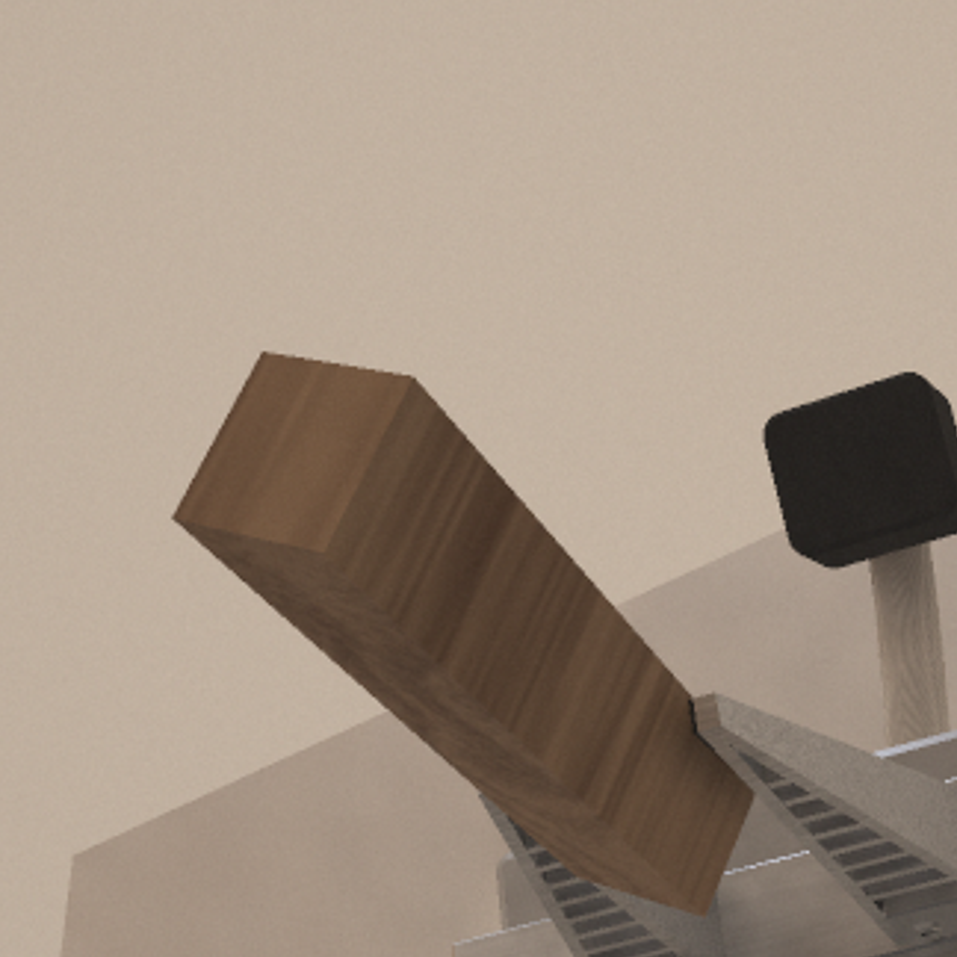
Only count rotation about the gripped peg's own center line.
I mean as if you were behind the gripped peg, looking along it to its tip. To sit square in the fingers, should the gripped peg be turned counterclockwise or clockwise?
Clockwise
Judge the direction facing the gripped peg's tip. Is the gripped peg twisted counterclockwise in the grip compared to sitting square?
No
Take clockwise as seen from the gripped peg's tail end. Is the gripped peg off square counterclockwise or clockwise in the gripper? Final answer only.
Counterclockwise
